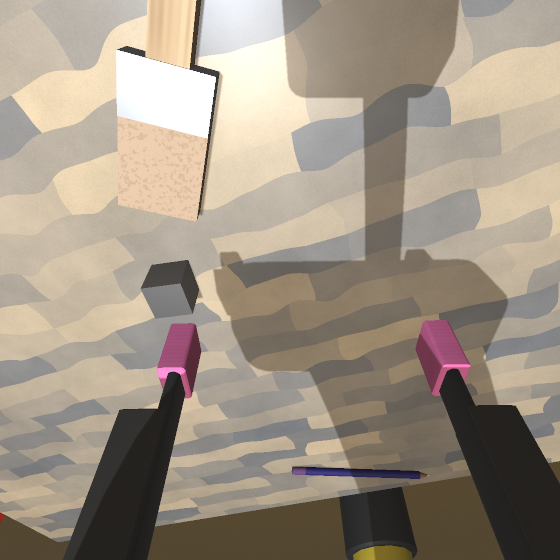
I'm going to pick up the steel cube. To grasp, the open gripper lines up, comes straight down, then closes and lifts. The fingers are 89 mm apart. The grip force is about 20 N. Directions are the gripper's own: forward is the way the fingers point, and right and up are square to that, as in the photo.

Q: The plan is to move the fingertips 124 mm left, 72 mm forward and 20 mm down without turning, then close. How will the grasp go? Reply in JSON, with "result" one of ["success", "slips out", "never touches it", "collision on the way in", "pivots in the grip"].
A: {"result": "collision on the way in"}
